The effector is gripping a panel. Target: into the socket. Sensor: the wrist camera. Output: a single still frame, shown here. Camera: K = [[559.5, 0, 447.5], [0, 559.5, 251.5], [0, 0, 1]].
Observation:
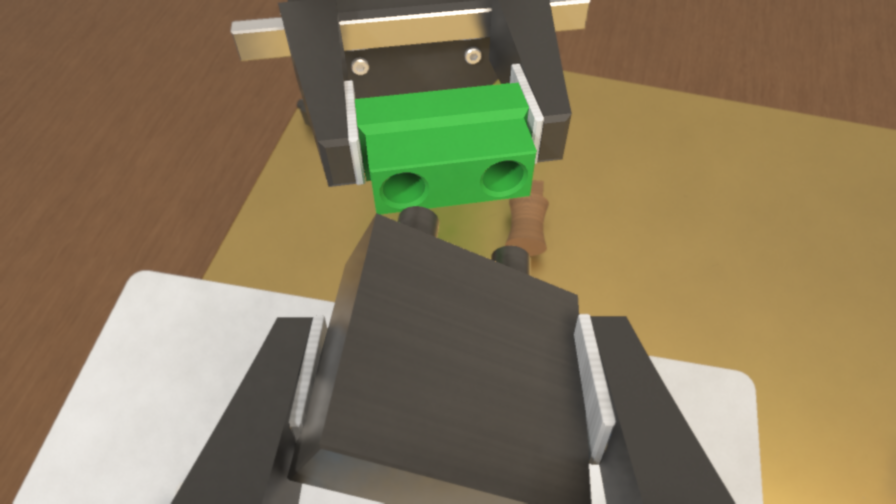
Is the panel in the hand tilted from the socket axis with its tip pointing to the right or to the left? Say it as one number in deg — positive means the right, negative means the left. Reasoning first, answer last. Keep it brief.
Tip at (466, 237)
50 mm back along its center line: (440, 491)
If it were straight, that would be at (528, 489)
The difference has a component of 84.8 px to the left
At about 6.77 px/mm, that's 84.8 / 6.77 = 12.5 mm
Its back end leans asin(12.5 / 50) = 14° that way, so its tip points to the right
Answer: 14

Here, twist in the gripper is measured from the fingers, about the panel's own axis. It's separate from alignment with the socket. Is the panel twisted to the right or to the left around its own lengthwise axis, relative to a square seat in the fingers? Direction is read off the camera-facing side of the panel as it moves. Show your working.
Across its tip, its midline runs from (400, 211) to (526, 262)
Square in the fingers, that would run from (395, 233) to (537, 242)
So it's rolled about 27° to the right
Answer: Right

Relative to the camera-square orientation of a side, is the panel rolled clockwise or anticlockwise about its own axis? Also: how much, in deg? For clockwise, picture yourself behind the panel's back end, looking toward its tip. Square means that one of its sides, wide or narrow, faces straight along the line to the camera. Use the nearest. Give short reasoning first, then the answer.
Across its tip, its midline runs from (400, 211) to (526, 262)
Square to the camera, that would run from (395, 230) to (537, 244)
So it's rolled about 25° clockwise
Answer: Clockwise, 25 degrees

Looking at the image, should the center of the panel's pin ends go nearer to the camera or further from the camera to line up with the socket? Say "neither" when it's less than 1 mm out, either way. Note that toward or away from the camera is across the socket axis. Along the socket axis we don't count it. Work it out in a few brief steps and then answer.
Tip at (466, 237), socket at (454, 185)
Gap along the axis ≈ 11.0 mm
Pushed straight in, it lands at (456, 200)
Its miss has a component of 15.1 px further from the camera
Scale that way ≈ 3.31 px/mm
Offset = 15.1 / 3.31 = 4.6 mm
Answer: Nearer

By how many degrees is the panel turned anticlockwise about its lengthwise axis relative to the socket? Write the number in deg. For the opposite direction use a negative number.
-27

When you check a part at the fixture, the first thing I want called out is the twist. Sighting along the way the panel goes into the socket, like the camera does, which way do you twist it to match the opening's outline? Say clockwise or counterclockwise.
counterclockwise
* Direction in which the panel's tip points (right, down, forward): [0.09, -0.76, 0.64]
